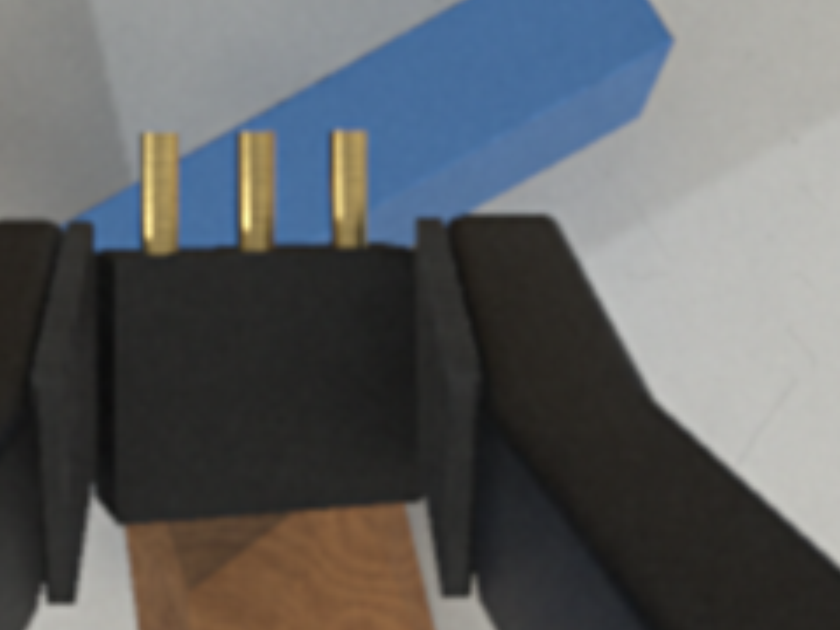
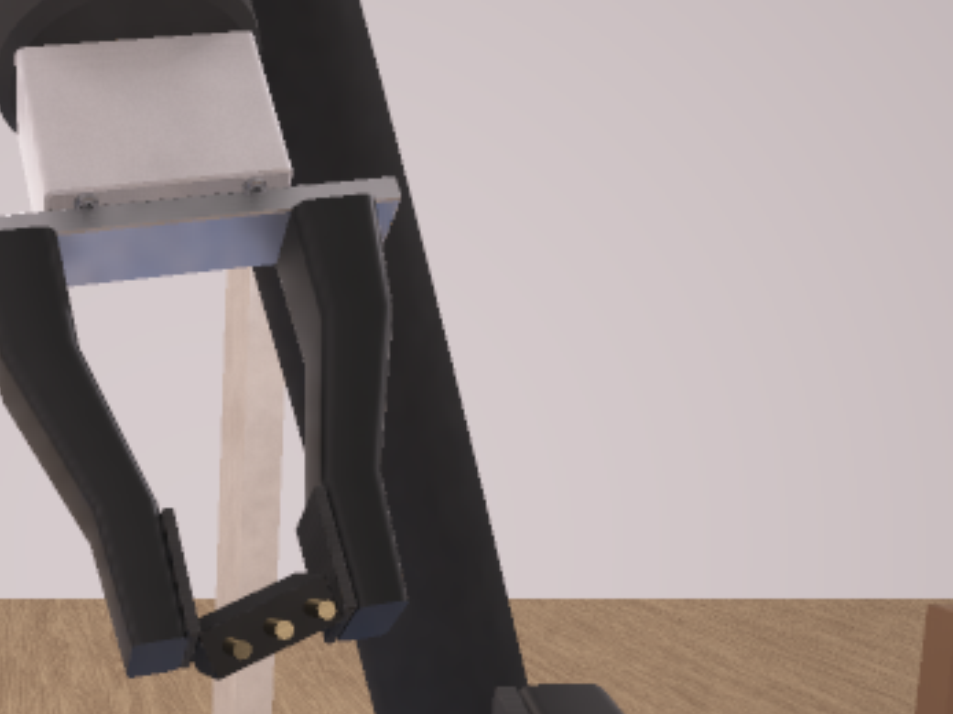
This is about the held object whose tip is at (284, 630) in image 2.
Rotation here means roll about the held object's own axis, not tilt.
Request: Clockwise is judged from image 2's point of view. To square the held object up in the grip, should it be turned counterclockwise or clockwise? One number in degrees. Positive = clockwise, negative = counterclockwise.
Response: 15.7
